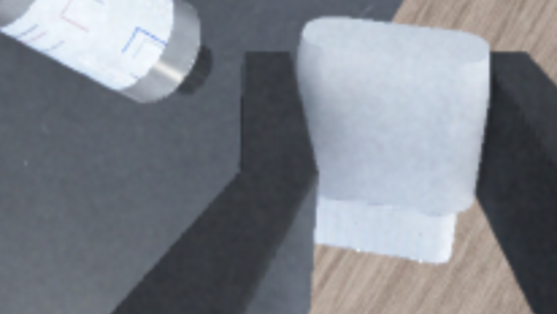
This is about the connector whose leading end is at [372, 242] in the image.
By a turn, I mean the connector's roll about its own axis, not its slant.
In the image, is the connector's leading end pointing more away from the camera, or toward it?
away
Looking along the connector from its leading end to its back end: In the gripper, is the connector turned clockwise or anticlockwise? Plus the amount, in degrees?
anticlockwise, 17°
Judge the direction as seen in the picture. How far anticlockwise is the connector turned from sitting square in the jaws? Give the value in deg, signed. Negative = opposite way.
-17
